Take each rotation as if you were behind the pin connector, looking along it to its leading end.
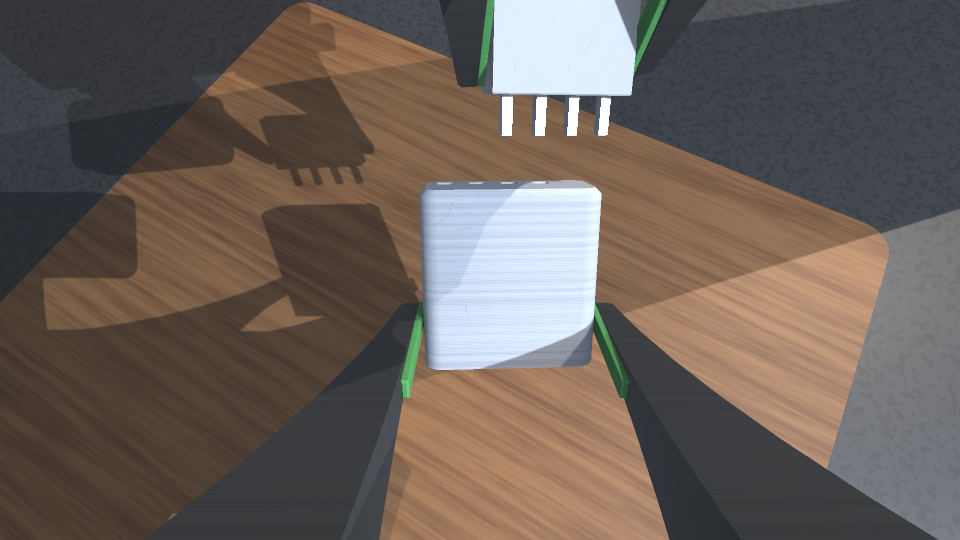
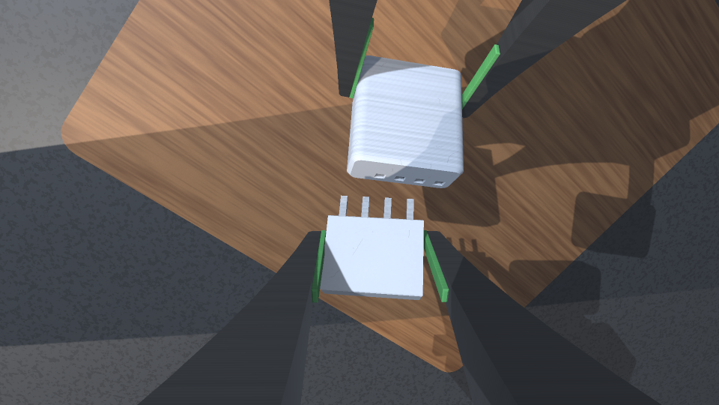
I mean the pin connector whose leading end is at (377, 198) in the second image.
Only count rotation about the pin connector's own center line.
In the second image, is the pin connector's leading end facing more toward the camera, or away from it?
Away
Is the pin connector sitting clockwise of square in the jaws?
No
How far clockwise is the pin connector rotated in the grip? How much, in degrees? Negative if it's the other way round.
-4.0
